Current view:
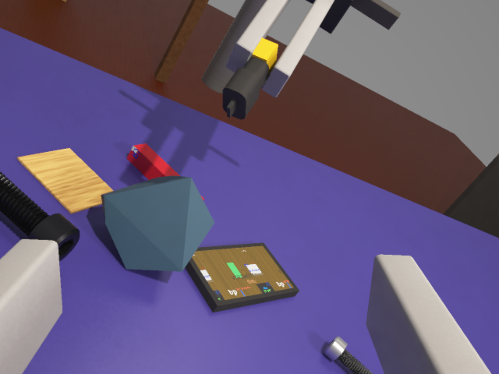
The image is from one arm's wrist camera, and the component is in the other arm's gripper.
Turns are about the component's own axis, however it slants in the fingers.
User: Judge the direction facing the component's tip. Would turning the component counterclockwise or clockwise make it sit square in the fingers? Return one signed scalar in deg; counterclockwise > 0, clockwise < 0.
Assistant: -16

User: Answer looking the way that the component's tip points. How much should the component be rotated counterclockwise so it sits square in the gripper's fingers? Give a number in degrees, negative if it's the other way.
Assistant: 16

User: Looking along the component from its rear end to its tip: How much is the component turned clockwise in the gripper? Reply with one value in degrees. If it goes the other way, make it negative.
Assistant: 16

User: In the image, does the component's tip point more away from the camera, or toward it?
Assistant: toward

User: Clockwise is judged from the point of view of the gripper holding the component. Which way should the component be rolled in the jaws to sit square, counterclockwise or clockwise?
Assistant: counterclockwise
